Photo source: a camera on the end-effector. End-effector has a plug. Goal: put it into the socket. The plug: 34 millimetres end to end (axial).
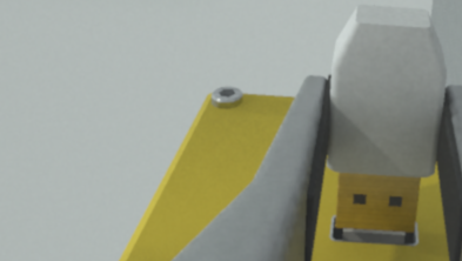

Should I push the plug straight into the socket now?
Yes. It's lined up and straight, so push it straight in.
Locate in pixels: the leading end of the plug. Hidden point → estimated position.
[375, 221]
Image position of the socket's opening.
[374, 230]
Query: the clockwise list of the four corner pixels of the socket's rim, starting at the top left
[334, 215], [414, 220], [416, 244], [331, 239]
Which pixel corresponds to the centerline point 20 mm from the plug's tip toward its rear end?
[384, 107]
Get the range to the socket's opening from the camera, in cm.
10.3 cm
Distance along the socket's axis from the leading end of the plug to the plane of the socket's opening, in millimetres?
1.6 mm
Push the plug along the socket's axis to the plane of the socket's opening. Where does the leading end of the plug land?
[374, 229]
